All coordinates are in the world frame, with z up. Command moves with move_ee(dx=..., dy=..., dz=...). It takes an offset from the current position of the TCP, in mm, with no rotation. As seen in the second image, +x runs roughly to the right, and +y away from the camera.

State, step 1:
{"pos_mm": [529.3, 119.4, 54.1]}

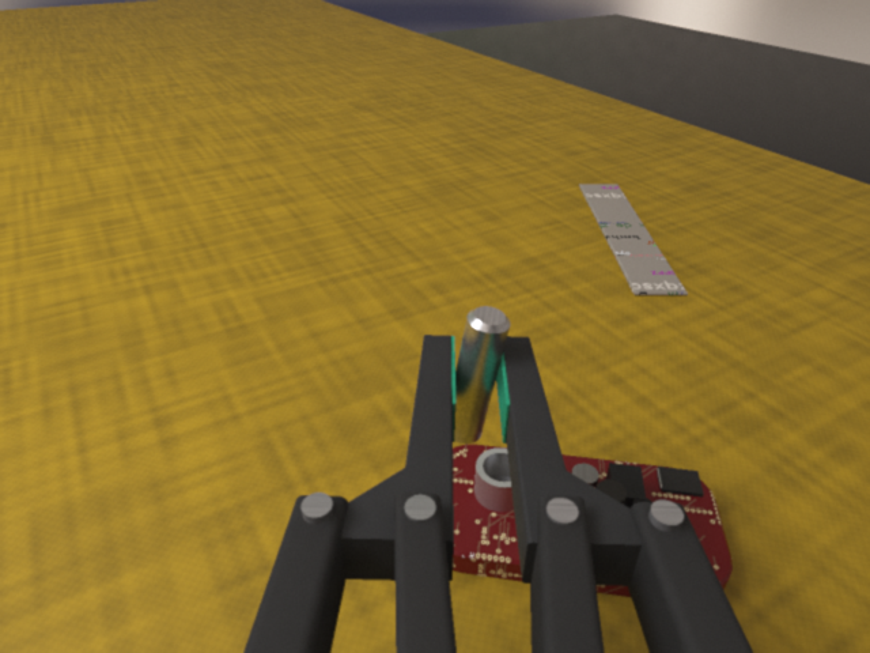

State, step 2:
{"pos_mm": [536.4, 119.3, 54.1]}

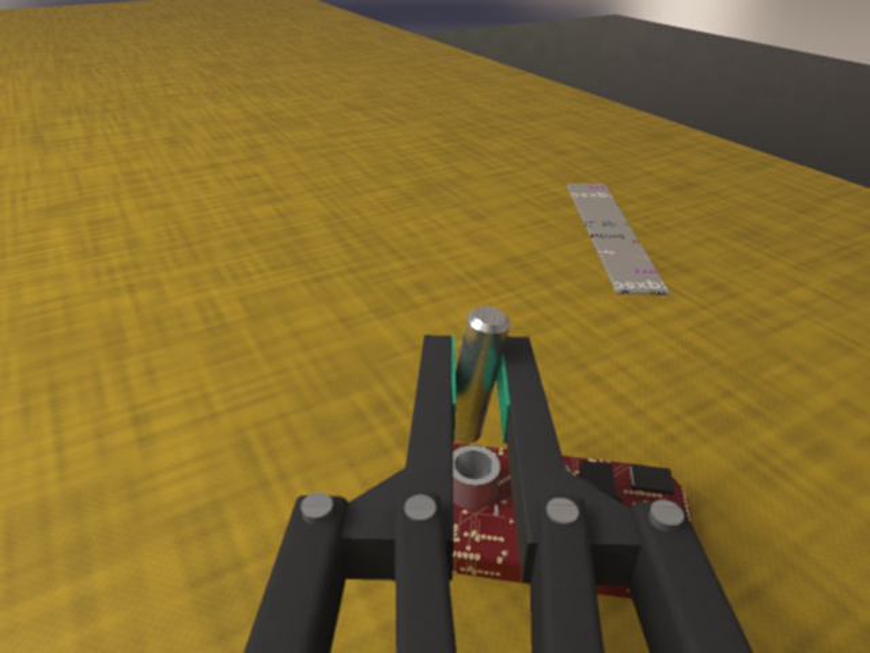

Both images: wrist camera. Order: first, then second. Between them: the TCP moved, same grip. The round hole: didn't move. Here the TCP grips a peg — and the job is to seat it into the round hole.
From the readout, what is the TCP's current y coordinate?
119.3 mm
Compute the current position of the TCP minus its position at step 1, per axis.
[7.1, -0.1, 0.0]
